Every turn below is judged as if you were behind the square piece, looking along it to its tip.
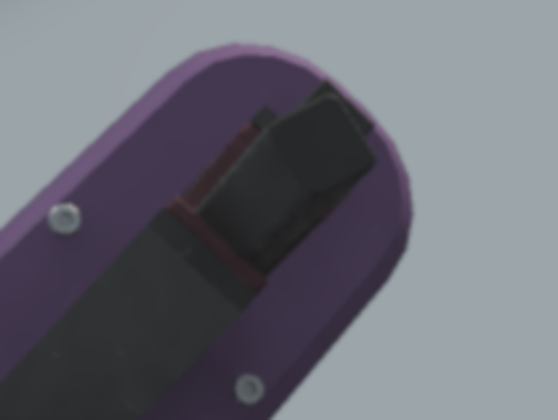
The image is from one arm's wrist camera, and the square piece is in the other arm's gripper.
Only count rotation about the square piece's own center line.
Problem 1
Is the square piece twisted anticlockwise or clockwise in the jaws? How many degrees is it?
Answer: Anticlockwise, 17°
